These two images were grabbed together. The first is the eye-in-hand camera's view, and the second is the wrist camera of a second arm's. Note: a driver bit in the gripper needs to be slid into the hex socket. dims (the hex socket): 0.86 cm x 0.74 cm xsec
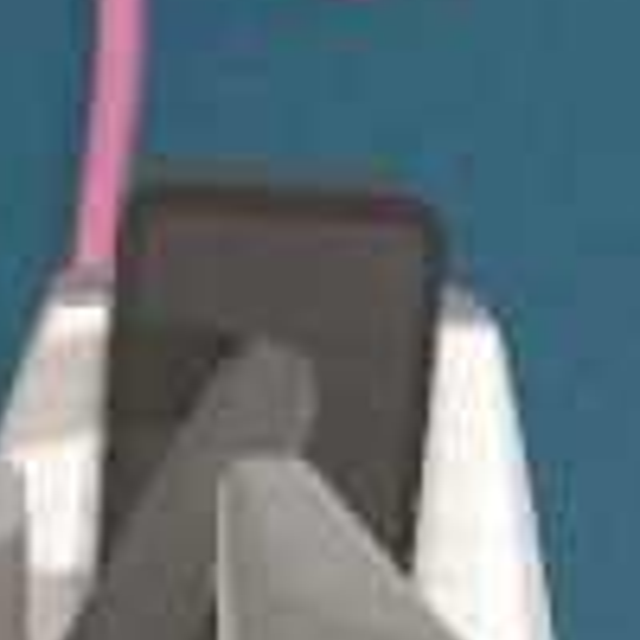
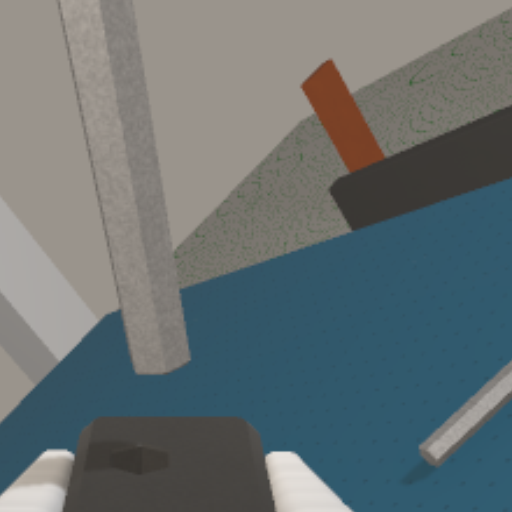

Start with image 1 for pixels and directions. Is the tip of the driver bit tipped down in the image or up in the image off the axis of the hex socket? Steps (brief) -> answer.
Tip at (268, 387)
50 mm back along its center line: (162, 616)
If it were straight, that would be at (328, 583)
The difference has a component of 39.2 px down in the image
At about 18.05 px/mm, that's 39.2 / 18.05 = 2.2 mm
Its tail end leans asin(2.2 / 50) = 3° that way, so its tip points up in the image
Answer: up
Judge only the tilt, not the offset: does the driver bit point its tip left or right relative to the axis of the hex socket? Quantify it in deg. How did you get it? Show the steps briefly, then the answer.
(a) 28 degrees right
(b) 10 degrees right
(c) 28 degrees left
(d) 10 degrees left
Tip at (268, 387)
50 mm back along its center line: (162, 616)
If it were straight, that would be at (328, 583)
The difference has a component of 163.7 px left
At about 18.92 px/mm, that's 163.7 / 18.92 = 8.7 mm
Its tail end leans asin(8.7 / 50) = 10° that way, so its tip points right
Answer: b
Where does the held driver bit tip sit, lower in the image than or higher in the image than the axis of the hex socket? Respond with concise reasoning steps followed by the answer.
Tip at (268, 387), hex socket at (223, 388)
Gap along the axis ≈ 11.8 mm
Pushed straight in, it lands at (259, 357)
Its miss has a component of 31.2 px up in the image
Scale that way ≈ 12.49 px/mm
Offset = 31.2 / 12.49 = 2.5 mm
Answer: higher
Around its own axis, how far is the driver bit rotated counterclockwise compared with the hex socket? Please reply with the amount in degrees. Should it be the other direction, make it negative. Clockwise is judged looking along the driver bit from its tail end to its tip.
11
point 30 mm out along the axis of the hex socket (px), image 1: (243, 480)
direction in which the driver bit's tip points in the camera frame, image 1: [0.20, -0.35, 0.92]
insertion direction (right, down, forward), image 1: [0.02, -0.31, 0.95]
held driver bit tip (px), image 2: (161, 364)
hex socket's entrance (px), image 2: (140, 458)
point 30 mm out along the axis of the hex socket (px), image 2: (137, 214)
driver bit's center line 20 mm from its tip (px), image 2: (130, 198)
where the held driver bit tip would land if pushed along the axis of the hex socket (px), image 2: (161, 449)
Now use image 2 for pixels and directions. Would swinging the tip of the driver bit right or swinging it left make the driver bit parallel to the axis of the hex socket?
left
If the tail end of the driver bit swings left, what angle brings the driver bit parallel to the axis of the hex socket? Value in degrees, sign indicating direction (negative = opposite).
-10
